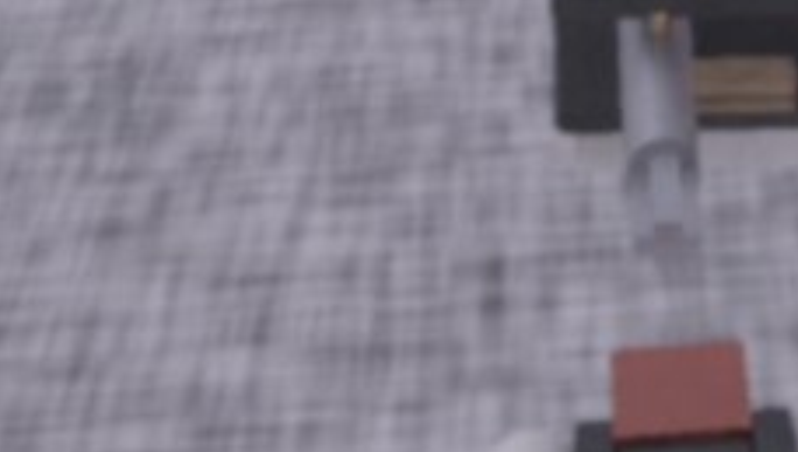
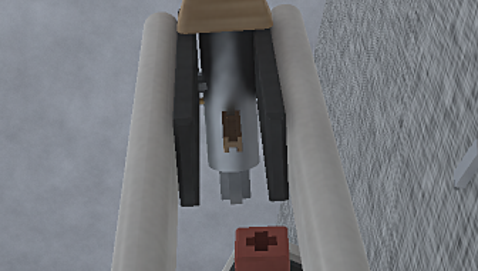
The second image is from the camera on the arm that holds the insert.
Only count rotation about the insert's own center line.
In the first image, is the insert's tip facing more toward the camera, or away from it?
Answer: toward
